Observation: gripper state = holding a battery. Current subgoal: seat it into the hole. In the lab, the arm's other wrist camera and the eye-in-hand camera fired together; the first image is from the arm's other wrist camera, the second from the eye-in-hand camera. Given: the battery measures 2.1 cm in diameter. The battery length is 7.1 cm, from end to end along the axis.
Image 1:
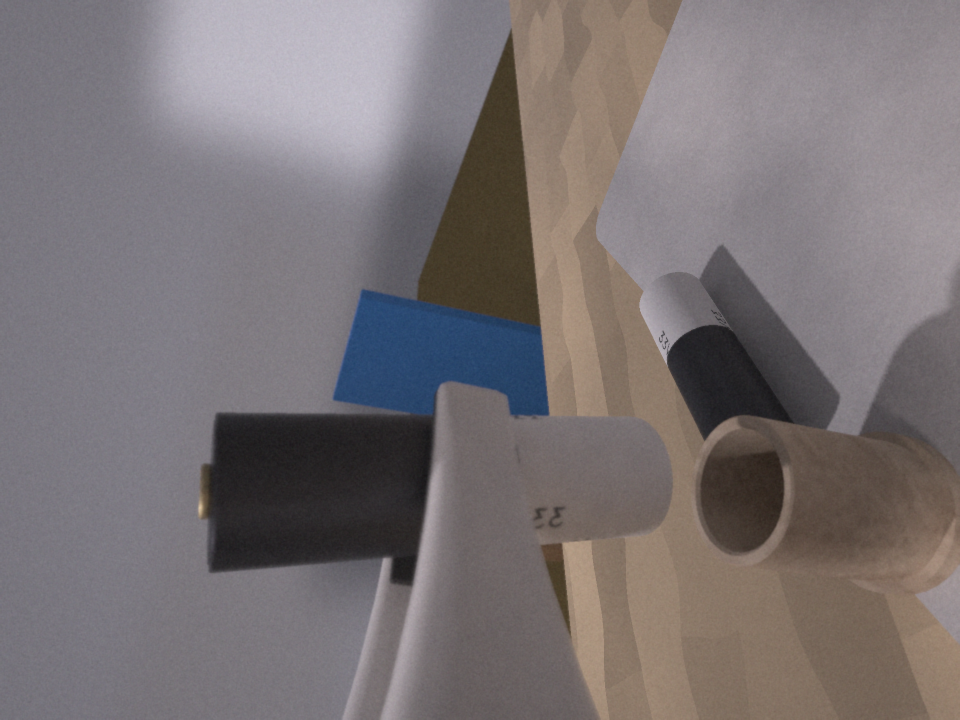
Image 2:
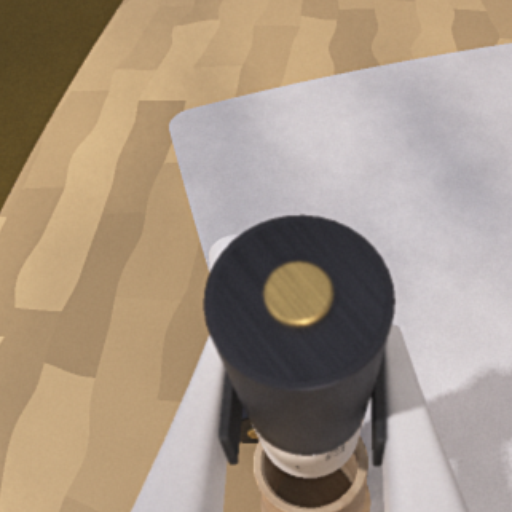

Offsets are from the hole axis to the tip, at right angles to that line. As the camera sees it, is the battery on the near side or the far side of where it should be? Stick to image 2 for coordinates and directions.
the near side
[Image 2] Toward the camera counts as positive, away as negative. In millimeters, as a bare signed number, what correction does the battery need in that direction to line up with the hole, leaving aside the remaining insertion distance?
-1
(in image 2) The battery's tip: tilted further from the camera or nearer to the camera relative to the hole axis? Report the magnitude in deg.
11.5° further
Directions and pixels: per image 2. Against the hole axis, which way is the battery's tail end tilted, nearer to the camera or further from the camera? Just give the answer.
Nearer
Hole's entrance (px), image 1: (735,488)
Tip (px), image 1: (634,475)
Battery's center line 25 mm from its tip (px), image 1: (510,479)
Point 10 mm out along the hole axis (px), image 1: (690,481)
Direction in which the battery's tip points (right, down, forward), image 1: [0.91, 0.05, 0.41]
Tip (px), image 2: (309,429)
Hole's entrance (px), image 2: (310,461)
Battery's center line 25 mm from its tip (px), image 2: (307,400)
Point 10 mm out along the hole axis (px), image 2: (308,447)
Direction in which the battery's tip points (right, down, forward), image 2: [-0.03, 0.46, 0.89]
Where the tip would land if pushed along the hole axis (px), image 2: (313,465)
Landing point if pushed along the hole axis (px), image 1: (739,491)
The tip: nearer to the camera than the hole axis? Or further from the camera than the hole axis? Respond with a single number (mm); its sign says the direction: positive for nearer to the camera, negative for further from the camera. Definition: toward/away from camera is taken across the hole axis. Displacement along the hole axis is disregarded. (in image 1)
1
